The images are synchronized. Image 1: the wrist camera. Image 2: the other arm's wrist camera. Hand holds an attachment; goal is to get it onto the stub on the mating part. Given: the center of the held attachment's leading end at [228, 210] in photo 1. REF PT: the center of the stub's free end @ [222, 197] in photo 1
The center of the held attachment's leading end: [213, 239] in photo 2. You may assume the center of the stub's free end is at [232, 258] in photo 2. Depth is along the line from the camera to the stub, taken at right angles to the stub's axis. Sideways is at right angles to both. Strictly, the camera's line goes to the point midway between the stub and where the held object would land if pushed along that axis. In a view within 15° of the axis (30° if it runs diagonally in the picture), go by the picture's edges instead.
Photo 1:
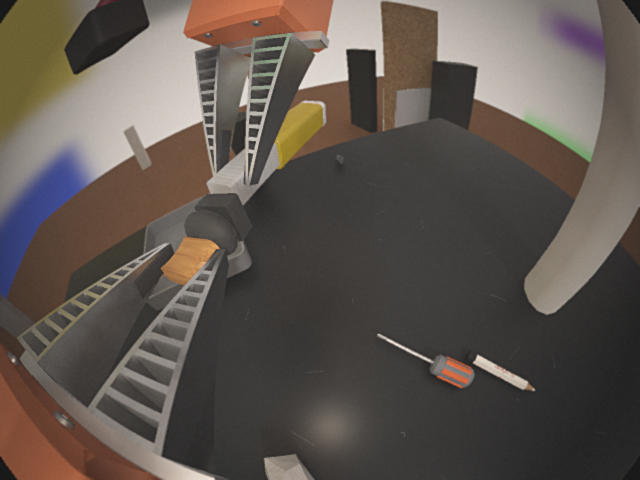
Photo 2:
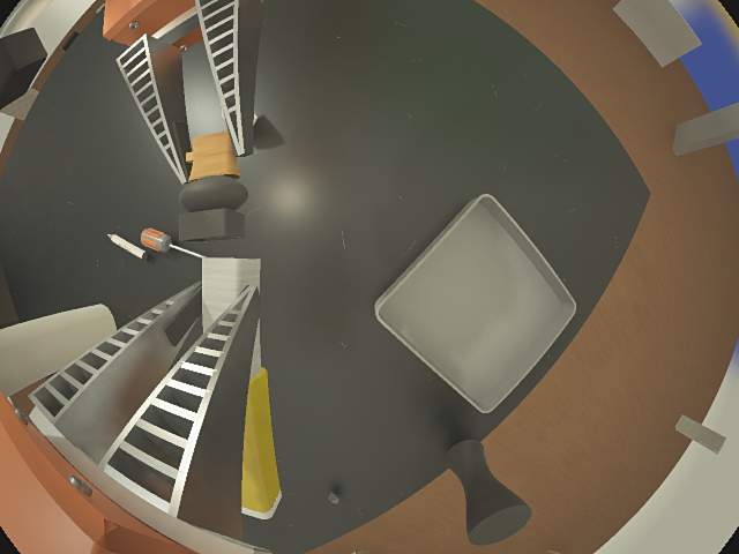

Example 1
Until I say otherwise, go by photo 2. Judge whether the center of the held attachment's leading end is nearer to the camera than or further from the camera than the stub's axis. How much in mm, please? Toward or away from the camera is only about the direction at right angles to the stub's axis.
6.9 mm further
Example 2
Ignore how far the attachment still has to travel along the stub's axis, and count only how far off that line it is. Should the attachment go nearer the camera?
Yes
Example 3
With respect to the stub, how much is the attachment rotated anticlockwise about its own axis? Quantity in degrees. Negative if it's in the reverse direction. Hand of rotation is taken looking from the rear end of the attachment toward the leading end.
10
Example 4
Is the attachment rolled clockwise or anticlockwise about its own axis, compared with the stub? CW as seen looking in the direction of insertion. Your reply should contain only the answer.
Anticlockwise
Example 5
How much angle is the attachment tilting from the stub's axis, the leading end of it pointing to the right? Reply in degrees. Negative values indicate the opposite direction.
6
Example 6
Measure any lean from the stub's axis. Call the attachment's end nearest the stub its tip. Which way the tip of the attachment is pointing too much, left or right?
It points too much to the right.
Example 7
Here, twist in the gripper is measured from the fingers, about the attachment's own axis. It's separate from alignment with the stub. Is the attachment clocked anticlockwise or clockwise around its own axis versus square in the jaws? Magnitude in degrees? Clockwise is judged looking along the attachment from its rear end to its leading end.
11° anticlockwise
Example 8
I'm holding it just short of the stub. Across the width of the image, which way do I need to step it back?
To the right.
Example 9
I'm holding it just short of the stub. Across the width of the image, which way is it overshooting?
To the left.
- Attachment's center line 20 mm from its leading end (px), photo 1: [208, 235]
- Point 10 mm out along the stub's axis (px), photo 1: [212, 208]
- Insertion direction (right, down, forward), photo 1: [0.37, -0.72, 0.59]
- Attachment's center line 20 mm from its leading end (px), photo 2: [213, 194]
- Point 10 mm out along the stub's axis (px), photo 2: [233, 234]
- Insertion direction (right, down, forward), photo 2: [-0.06, 1.00, 0.06]
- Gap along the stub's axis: 8.0 mm
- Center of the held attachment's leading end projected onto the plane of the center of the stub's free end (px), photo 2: [212, 257]
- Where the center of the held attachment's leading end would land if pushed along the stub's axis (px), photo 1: [237, 201]
